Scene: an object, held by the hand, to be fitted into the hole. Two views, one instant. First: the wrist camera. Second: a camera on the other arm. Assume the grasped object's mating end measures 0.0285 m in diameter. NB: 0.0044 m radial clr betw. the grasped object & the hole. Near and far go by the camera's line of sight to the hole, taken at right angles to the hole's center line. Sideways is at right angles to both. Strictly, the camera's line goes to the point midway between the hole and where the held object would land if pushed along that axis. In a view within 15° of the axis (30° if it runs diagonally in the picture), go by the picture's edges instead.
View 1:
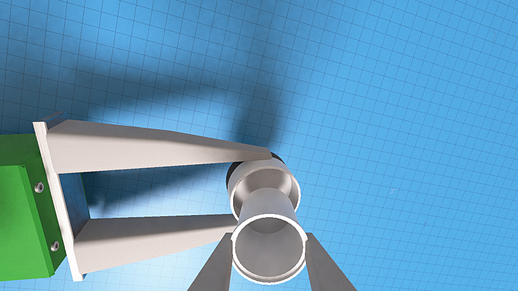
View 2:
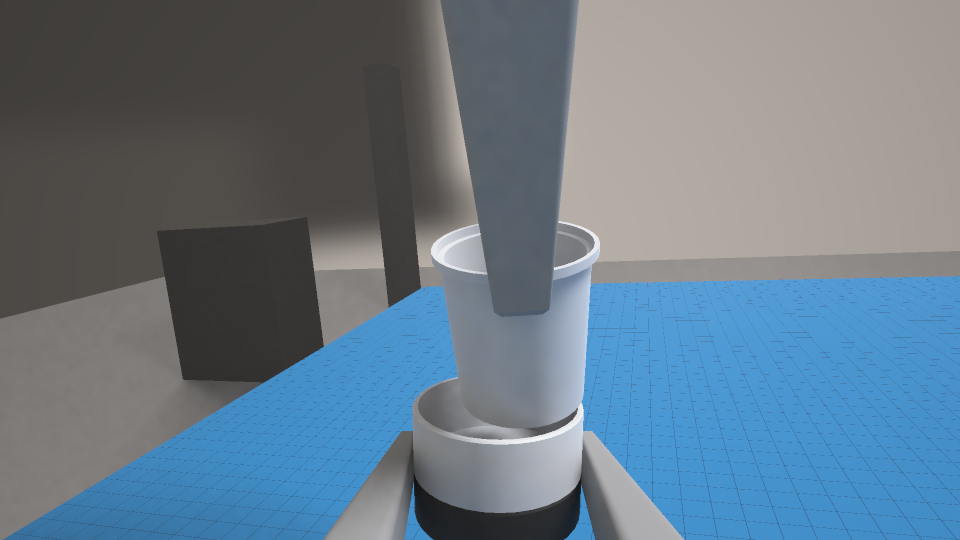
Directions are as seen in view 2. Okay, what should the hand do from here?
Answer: Swing the object's tail end 3.3 deg right and 11.4 deg farther from the camera, pivoting on its leading end. Move the object 5.6 mm left. Then slide it straight in.

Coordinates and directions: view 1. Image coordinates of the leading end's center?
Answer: (267, 211)

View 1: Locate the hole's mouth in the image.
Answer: (266, 199)

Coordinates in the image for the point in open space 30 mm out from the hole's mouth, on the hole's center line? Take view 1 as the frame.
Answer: (280, 230)

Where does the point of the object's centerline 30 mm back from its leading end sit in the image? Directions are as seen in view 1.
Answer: (268, 242)

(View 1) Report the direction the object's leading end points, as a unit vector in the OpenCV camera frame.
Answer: [0.00, -0.27, 0.96]

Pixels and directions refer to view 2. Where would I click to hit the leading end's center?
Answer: (521, 390)

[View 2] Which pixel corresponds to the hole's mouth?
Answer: (497, 402)

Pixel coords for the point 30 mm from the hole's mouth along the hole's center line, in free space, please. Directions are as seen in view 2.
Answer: (498, 277)

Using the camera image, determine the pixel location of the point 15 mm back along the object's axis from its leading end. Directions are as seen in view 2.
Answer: (518, 333)

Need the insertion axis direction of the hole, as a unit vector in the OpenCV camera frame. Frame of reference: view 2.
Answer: [0.00, 0.98, 0.18]

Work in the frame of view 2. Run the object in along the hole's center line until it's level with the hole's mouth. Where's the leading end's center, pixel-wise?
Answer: (521, 403)

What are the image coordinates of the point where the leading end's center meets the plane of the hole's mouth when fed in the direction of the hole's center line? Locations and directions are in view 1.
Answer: (265, 208)

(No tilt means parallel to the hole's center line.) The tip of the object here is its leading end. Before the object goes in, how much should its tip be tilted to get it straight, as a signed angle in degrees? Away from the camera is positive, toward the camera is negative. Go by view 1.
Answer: -7.7°

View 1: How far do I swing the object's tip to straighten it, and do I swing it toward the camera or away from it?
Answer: 7.7°, toward the camera
